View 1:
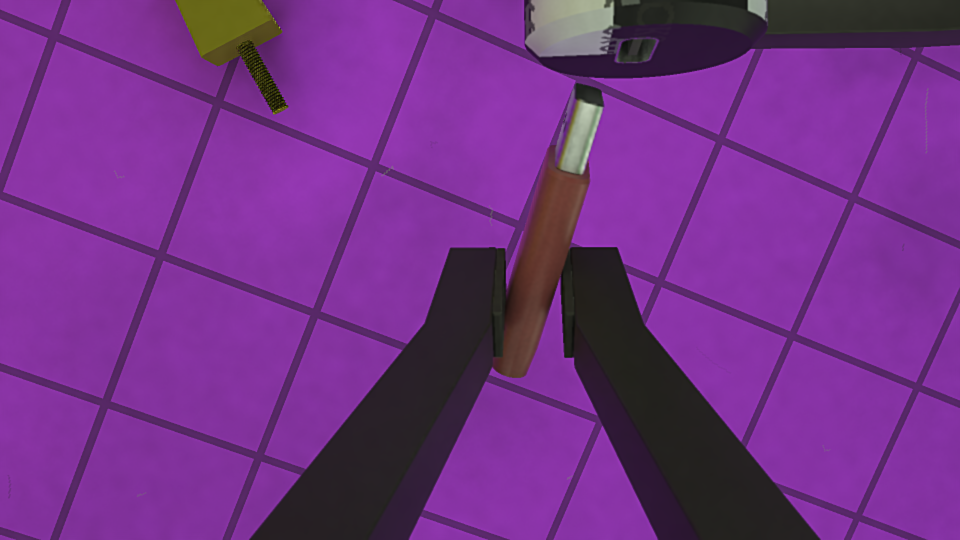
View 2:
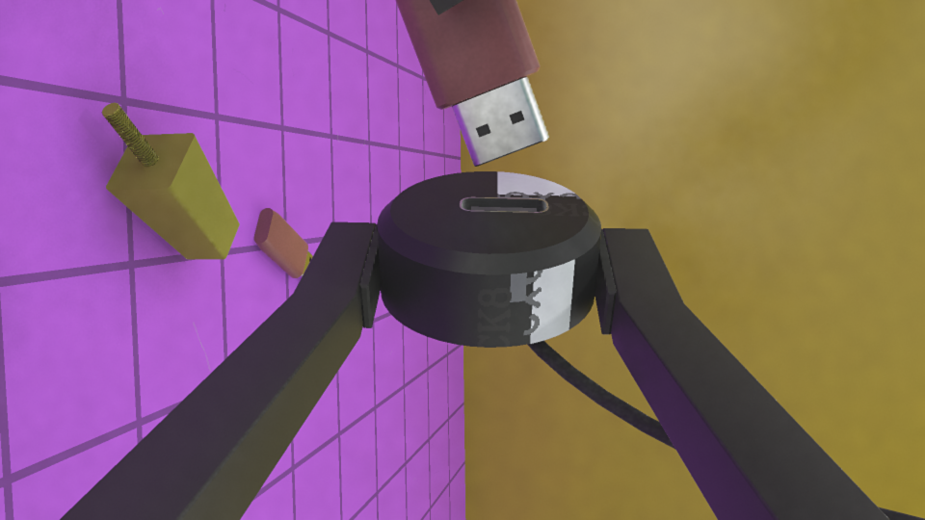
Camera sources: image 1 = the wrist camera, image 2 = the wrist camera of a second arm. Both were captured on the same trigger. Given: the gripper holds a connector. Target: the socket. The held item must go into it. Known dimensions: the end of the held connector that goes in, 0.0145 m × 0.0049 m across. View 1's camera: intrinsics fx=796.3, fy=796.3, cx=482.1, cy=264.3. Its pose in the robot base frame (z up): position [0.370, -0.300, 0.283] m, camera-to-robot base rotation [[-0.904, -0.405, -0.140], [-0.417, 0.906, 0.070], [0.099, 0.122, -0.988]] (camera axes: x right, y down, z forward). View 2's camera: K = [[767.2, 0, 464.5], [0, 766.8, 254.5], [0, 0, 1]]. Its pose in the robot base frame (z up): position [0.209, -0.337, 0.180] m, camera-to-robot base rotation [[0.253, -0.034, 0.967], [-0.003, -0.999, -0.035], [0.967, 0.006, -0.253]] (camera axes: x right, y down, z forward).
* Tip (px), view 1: (589, 93)
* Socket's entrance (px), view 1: (635, 50)
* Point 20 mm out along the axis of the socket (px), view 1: (637, 172)
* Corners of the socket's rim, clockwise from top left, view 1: (622, 39), (658, 37), (647, 61), (615, 62)
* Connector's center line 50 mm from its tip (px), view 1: (512, 349)
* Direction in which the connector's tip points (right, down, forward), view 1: [0.24, -0.88, -0.41]
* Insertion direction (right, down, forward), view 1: [-0.02, -1.00, 0.00]
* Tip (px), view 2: (512, 152)
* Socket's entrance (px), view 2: (504, 204)
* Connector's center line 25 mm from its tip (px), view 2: (462, 20)
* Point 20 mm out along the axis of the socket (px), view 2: (507, 94)
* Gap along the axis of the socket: 7 mm
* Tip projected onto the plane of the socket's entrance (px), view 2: (510, 188)
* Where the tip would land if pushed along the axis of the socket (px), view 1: (588, 50)
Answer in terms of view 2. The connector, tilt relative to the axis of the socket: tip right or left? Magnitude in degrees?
Right, 23°
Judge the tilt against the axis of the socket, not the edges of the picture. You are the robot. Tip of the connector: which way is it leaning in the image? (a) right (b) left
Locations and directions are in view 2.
a
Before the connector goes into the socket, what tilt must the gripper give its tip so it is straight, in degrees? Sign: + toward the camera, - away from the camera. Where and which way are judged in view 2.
-18°
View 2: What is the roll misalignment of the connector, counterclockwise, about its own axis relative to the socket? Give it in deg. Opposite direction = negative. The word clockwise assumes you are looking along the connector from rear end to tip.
-2
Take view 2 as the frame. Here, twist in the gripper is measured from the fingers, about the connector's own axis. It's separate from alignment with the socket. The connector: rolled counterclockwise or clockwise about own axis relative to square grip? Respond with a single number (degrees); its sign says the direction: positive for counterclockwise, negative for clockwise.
2
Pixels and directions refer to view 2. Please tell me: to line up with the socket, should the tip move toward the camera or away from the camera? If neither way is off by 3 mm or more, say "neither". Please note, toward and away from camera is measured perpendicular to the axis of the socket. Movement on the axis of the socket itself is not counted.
Toward
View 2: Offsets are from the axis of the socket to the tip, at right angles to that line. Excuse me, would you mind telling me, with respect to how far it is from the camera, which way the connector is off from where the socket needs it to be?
Too far from the camera
